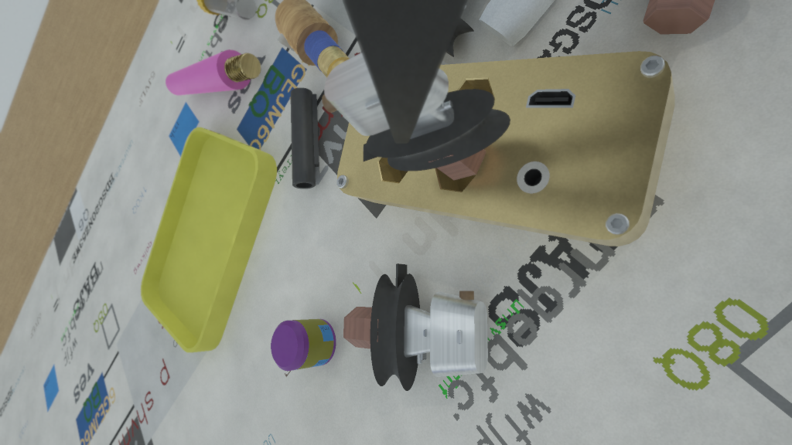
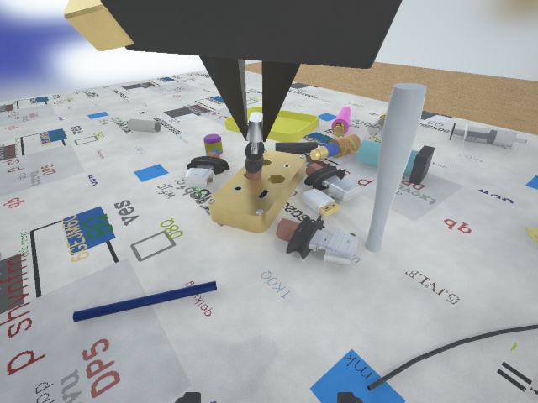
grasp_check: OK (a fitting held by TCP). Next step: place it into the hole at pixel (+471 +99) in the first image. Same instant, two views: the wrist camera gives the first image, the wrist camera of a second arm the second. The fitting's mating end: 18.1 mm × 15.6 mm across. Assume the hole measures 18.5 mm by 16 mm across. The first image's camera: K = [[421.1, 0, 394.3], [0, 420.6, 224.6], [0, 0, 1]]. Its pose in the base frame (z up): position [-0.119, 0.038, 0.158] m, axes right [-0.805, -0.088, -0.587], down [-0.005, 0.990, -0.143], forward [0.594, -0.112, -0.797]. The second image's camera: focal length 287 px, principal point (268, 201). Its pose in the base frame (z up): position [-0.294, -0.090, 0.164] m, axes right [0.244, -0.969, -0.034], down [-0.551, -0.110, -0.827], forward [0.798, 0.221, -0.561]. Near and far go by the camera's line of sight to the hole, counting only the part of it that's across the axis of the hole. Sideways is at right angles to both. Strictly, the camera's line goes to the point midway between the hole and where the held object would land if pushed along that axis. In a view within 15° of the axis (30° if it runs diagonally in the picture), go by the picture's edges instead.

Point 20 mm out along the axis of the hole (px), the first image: (446, 77)
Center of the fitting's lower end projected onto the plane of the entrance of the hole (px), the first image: (465, 159)
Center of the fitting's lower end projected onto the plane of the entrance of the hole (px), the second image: (254, 176)
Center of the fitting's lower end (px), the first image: (464, 159)
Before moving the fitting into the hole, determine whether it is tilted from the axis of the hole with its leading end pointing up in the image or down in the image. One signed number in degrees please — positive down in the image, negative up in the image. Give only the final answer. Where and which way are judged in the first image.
5
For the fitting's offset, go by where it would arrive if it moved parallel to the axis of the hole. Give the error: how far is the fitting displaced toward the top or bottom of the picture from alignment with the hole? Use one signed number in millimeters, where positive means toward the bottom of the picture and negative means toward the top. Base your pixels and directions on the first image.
+19.2 mm
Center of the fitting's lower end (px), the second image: (254, 175)
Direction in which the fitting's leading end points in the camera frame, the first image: [0.56, 0.24, 0.79]
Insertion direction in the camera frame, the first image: [0.59, 0.14, 0.80]
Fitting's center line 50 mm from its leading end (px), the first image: (387, 94)
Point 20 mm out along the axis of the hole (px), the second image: (275, 161)
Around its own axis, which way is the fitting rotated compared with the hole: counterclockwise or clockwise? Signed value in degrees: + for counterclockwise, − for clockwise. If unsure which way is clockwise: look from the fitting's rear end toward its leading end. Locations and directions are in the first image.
21
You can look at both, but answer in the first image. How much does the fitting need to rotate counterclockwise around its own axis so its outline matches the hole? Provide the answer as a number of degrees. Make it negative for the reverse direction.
-21
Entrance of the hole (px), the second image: (276, 178)
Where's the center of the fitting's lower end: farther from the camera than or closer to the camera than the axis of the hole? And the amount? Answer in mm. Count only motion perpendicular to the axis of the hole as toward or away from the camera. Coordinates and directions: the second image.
Farther, 7.3 mm
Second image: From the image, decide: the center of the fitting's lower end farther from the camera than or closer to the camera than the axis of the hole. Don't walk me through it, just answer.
Farther
